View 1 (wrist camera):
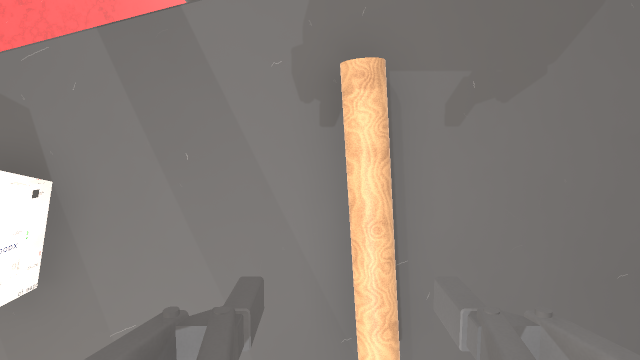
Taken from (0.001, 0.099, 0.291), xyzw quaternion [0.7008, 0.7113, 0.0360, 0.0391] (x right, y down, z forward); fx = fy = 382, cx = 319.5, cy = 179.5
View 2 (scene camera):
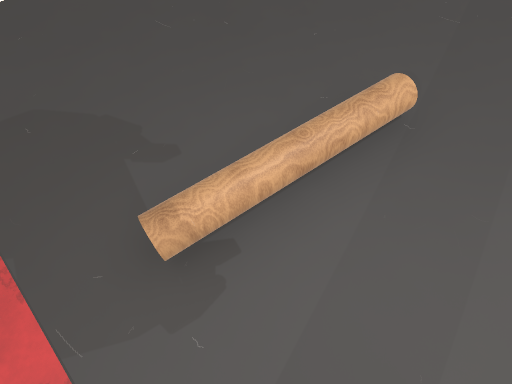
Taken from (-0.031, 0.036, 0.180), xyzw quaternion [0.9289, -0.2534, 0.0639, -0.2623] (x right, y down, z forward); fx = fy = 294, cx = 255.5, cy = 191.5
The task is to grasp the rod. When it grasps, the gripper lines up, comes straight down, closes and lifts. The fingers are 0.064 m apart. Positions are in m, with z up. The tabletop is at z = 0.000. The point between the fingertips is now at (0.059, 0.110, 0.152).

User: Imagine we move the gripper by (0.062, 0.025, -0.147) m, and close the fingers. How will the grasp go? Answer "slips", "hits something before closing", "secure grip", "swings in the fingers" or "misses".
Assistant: secure grip
